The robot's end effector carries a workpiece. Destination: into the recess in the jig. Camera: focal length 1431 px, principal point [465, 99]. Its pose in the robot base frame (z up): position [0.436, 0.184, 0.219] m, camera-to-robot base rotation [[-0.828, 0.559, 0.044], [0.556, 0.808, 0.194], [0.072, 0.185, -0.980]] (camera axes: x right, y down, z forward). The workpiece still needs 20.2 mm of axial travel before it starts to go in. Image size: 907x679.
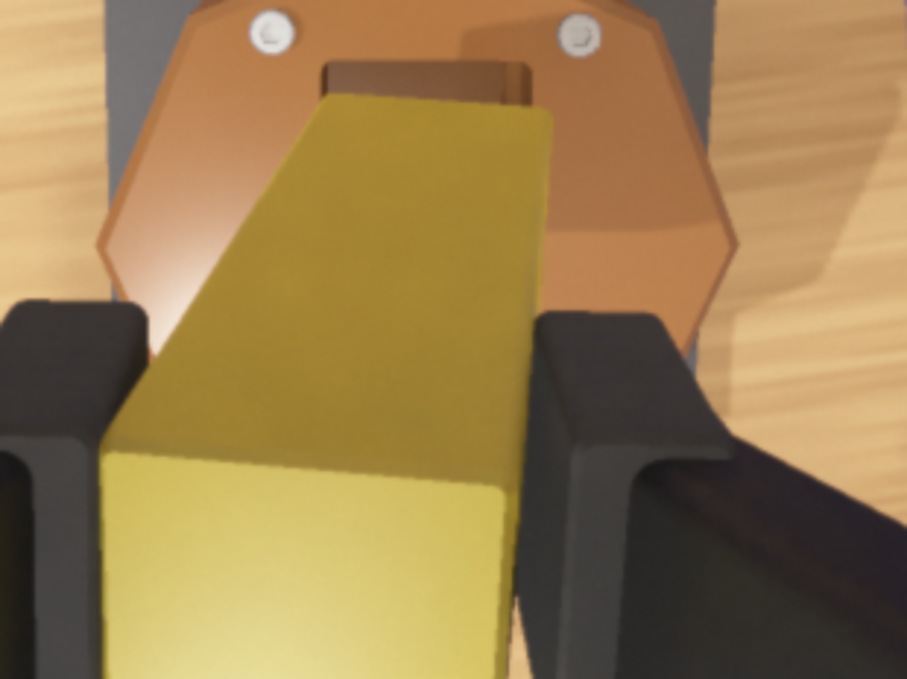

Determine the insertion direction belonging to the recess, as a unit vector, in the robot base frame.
[0.00, 0.00, -1.00]
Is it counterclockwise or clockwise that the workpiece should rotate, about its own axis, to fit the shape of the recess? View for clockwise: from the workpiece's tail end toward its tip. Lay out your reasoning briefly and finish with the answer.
Across its tip, its midline runs from [326, 199] to [540, 215]
Matched to the recess, that would run from [326, 202] to [540, 212]
So it's rolled about 2° clockwise
So: counterclockwise
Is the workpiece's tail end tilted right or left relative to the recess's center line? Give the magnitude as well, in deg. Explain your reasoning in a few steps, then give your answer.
Tip at [432, 207]
50 mm back along its center line: [361, 440]
If it were straight, that would be at [466, 380]
The difference has a component of 105.4 px left
At about 13.32 px/mm, that's 105.4 / 13.32 = 7.9 mm
Its tail end leans asin(7.9 / 50) = 9° that way, so its tip points right
So: left, 9 degrees
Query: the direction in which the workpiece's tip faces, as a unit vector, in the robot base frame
[-0.19, 0.01, -0.98]
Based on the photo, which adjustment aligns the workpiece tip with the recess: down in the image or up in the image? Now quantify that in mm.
up, 0.1 mm
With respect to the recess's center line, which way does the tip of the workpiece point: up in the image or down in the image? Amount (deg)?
up, 6 degrees
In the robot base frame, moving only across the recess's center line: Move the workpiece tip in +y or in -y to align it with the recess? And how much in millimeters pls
0.0 mm
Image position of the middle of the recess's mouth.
[425, 163]
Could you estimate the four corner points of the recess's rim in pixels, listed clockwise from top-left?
[320, 59], [533, 61], [527, 264], [320, 264]
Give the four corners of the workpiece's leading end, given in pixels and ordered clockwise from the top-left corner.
[328, 96], [547, 112], [533, 314], [324, 297]
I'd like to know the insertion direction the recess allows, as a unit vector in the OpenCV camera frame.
[-0.07, -0.19, 0.98]
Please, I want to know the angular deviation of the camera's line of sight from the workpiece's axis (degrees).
22 degrees
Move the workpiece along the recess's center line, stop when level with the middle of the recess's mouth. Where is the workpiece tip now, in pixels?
[424, 164]
